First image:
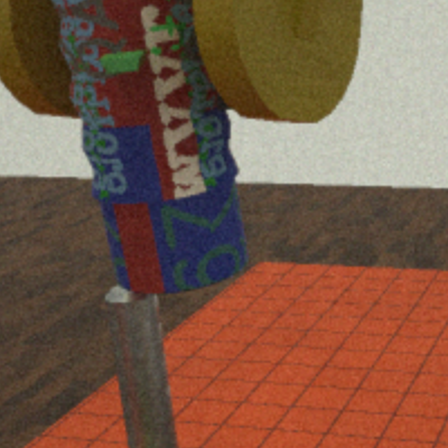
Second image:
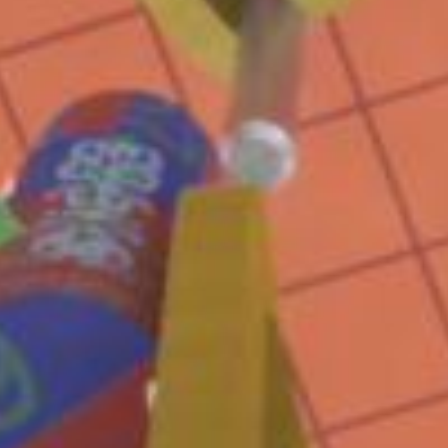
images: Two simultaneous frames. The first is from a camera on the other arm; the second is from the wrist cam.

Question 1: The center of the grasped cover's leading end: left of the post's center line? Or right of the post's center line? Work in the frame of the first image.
right
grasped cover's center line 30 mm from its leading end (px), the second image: [63, 368]
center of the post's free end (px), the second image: [255, 162]
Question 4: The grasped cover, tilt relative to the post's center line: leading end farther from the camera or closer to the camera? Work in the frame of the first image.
farther
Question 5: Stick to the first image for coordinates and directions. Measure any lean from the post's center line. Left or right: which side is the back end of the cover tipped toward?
Left
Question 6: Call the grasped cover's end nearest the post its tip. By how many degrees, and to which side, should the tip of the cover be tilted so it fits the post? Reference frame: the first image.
3.0° to the left
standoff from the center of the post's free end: 3.2 mm
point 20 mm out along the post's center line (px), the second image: [237, 293]
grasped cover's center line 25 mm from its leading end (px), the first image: [142, 53]
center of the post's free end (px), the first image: [129, 287]
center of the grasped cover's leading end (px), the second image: [125, 182]
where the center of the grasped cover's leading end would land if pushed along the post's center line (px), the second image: [130, 163]
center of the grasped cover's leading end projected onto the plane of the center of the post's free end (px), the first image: [187, 297]
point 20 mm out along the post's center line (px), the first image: [104, 123]
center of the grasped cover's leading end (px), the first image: [183, 270]
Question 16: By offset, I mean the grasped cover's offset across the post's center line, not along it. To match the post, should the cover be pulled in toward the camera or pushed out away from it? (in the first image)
Pushed out
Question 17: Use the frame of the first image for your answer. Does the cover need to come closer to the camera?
No.
